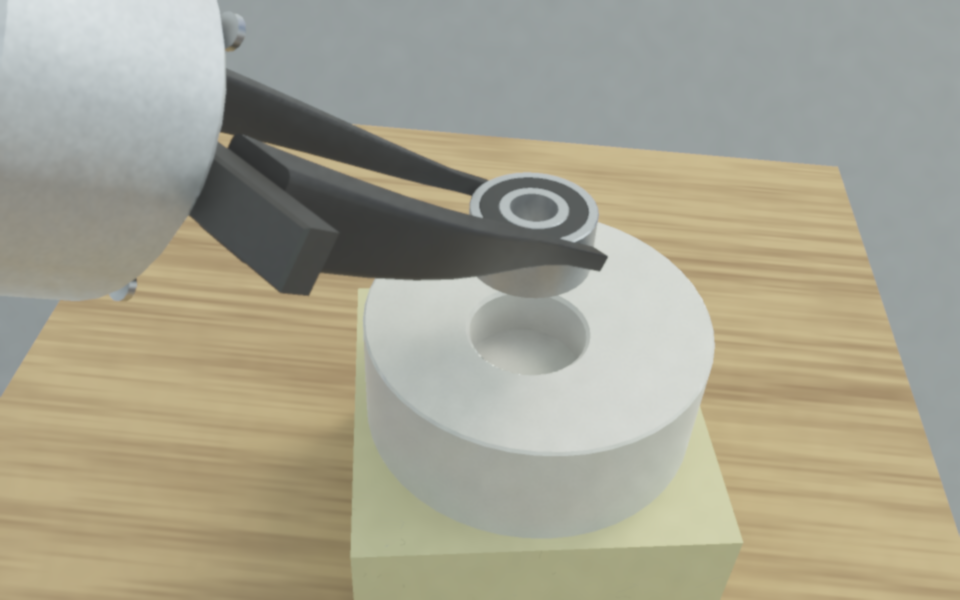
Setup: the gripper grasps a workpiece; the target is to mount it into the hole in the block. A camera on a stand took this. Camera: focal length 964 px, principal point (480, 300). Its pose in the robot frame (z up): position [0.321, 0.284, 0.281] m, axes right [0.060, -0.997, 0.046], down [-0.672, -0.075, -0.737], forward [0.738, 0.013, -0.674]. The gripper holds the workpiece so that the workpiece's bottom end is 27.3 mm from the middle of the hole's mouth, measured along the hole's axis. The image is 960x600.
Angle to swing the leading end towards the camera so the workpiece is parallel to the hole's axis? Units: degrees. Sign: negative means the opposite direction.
-2

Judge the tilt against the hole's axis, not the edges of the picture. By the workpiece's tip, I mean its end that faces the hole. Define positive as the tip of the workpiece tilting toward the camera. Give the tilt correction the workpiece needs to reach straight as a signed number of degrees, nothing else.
-2
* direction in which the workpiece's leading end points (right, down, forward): [-0.04, 0.76, 0.65]
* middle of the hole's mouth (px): (528, 329)

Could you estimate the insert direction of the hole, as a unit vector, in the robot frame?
[0.00, 0.00, -1.00]
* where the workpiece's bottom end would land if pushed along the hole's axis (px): (521, 334)

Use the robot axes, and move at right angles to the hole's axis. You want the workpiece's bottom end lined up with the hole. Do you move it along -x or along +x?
+x
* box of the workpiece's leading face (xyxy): [467, 221, 591, 298]

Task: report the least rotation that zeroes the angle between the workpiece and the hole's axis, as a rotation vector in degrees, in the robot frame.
[0, -2, 0]
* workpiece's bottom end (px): (529, 258)
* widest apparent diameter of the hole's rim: 117 px
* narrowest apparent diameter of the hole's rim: 81 px

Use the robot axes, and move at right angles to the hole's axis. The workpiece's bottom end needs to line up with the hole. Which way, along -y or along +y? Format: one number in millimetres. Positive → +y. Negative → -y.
-2

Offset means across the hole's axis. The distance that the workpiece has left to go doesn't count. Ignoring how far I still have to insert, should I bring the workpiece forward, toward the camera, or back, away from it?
I should bring it back.

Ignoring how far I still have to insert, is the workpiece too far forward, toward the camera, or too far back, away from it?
It's too far forward.
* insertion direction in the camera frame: [-0.05, 0.74, 0.67]
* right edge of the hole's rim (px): (586, 336)
